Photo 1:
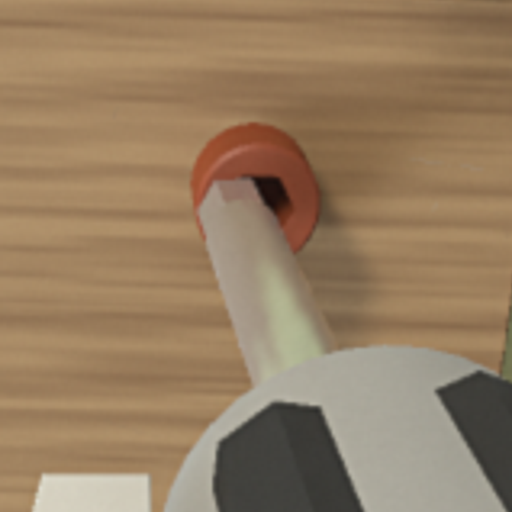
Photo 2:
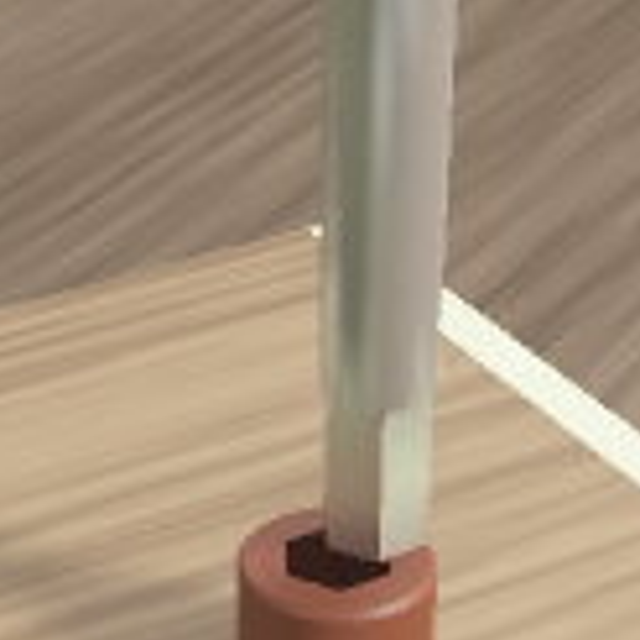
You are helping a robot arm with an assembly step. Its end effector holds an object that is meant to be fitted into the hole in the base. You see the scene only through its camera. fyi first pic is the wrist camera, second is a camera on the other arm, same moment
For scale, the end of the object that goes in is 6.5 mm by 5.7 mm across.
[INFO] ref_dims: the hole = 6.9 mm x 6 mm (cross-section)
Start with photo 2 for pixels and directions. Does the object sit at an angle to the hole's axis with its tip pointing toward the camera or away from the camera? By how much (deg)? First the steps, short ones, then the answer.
If it were straight, the object would be seen about 57° from end-on
It's seen about 55° from end-on
Its rear end leans 57 - 55 = 2° toward the camera, so its tip points away from the camera
Answer: away, 2°
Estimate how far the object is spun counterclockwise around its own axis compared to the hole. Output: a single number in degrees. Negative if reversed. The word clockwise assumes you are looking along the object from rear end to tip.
3
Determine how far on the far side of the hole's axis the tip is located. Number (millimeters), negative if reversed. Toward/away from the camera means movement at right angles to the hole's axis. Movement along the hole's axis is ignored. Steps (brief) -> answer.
Photo 2: tip at [373, 534], hole at [337, 557]
Photo 1: tip at [232, 209], hole at [258, 208]
Let g be the gap along the axis, d the offset away from photo 2's camera, and s the offset to the right in photo 2
s ≈ 2.1 mm
In photo 2 it looks 1.4 mm out along the axis: 0.84 g + 0.55 d = 1.4
In photo 1 it looks -2.3 mm across the axis (right is positive): -0.82 d - 0.57 s = -2.3
Solving: g = 0.8 mm, d = 1.3 mm
Answer: 1.3
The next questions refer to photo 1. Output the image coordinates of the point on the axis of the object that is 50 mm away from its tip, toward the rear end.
[302, 382]
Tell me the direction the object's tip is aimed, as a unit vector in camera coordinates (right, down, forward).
[-0.03, -0.45, 0.89]
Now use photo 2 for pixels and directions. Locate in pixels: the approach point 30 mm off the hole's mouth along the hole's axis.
[349, 36]
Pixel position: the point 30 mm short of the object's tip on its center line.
[388, 20]
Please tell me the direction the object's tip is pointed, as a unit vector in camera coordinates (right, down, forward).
[-0.02, 0.72, 0.70]
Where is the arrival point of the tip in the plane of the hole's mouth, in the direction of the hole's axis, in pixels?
[373, 545]
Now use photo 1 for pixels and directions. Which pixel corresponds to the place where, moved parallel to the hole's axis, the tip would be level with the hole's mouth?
[231, 207]
